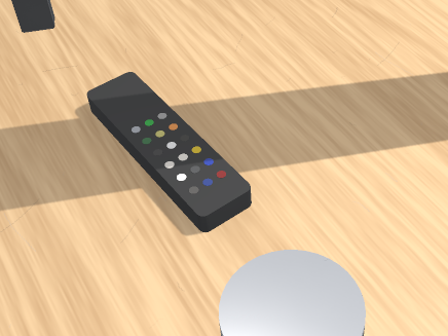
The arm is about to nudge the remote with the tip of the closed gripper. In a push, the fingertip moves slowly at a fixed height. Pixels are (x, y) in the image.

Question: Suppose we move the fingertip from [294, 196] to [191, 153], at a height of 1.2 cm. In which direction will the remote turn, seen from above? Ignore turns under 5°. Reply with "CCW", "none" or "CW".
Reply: CW
